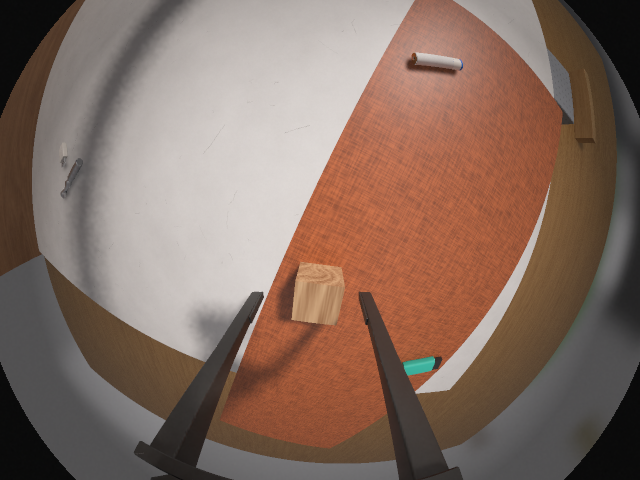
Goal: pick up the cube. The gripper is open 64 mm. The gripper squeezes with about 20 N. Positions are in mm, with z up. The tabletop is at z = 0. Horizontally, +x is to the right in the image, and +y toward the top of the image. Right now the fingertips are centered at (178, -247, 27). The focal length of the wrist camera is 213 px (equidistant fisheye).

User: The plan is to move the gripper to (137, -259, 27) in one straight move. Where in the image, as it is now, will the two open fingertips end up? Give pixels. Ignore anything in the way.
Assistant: (215, 303) and (297, 308)

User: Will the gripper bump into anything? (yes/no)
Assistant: yes
